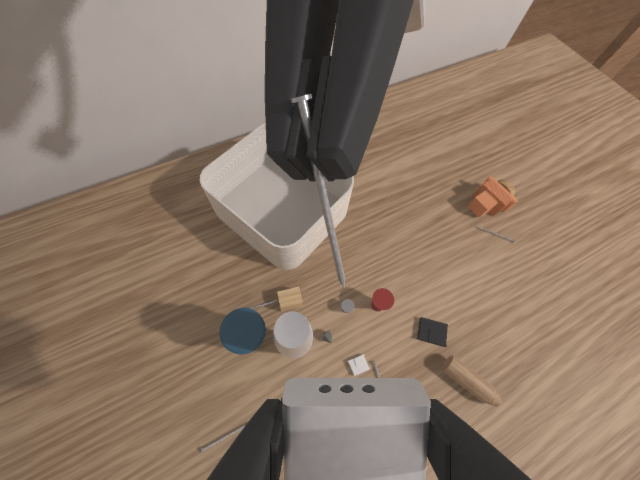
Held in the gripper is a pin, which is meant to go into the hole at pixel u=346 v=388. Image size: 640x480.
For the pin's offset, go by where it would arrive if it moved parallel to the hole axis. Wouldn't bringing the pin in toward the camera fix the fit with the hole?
No
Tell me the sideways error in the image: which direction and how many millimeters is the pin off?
Left, 1 mm
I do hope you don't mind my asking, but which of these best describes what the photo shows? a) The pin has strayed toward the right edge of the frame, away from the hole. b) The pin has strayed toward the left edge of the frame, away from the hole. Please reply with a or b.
b
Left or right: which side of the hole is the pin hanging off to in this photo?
left
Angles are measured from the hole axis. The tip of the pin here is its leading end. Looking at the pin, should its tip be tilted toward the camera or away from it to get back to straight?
toward
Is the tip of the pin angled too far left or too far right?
Too far right
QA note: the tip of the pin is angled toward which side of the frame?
Right
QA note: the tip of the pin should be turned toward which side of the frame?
Left
